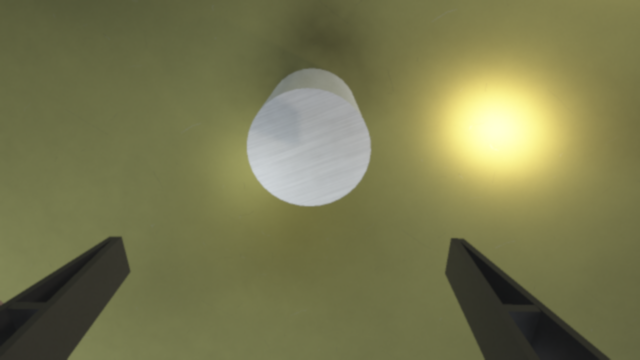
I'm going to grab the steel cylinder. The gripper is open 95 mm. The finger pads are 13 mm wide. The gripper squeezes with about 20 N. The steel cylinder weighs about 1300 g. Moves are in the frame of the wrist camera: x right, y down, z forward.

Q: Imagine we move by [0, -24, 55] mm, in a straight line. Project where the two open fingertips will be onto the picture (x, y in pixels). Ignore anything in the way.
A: [192, 175] and [404, 176]

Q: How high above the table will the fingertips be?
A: 71 mm

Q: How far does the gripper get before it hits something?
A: All the way

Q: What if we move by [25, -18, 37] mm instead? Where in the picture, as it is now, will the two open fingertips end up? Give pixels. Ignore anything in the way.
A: [239, 189] and [478, 190]

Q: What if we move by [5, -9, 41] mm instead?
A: [192, 212] and [425, 213]
